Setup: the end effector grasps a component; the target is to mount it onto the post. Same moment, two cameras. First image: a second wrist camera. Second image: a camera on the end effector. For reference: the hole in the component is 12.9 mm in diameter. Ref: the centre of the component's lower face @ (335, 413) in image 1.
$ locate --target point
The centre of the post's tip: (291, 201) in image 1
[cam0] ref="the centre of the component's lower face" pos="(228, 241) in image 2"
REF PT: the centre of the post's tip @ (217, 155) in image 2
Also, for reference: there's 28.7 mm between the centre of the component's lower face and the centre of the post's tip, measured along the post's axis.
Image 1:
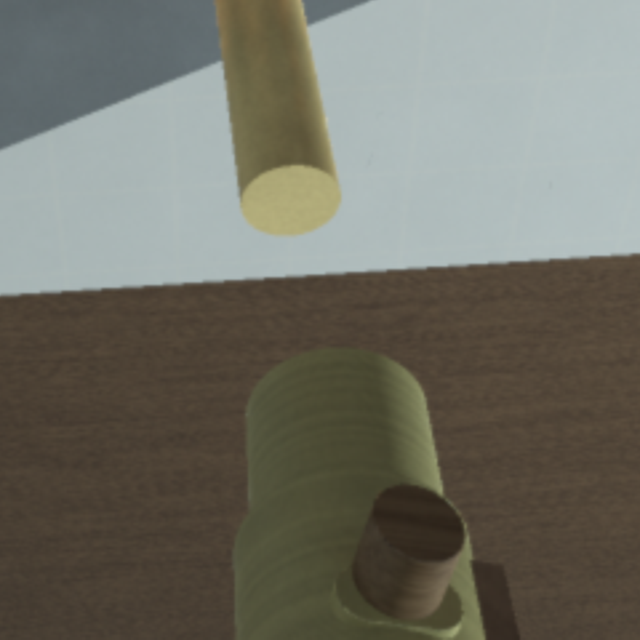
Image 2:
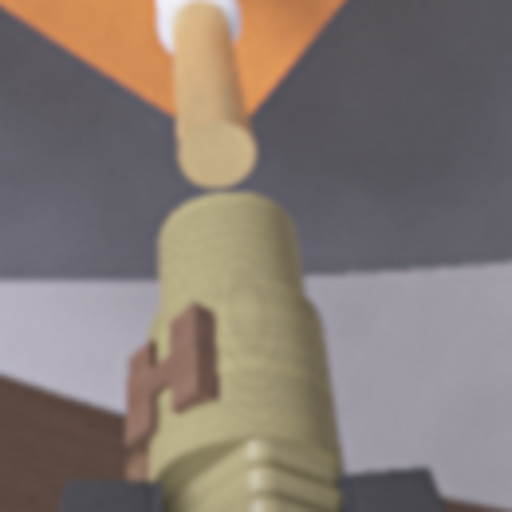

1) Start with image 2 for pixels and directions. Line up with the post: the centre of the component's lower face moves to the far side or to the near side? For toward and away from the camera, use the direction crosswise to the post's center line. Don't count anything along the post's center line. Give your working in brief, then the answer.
Image 2: leading end at (228, 241), post at (217, 155)
Image 1: leading end at (335, 413), post at (291, 201)
Let g be the gap along the axis, d the offset away from image 2's camera, and s the offset to the right in image 2
s ≈ 0.0 mm
In image 2 it looks 12.1 mm out along the axis: 0.5 g + 0.87 d = 12.1
In image 1 it looks 22.7 mm out along the axis: 0.73 g - 0.62 d + 0.27 s = 22.7
Solving: g = 28.8 mm, d = -2.7 mm
Answer: far side
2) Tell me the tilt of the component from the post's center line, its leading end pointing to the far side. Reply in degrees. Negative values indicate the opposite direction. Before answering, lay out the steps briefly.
If it were straight, the component would be seen about 35° from end-on
It's seen about 45° from end-on
Its back end leans 45 - 35 = 10° to the far side, so its leading end points to the near side
Answer: -10
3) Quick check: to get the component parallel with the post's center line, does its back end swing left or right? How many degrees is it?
2° right
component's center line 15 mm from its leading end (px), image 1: (348, 529)
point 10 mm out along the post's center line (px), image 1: (301, 265)
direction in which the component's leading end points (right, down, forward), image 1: [0.01, -0.48, 0.88]
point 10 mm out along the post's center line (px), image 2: (221, 186)
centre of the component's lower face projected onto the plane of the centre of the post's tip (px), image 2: (215, 142)
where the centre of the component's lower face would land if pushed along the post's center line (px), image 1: (301, 213)
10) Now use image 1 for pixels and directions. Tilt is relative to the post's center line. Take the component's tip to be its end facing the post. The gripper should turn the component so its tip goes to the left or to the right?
So the tip goes to the left.
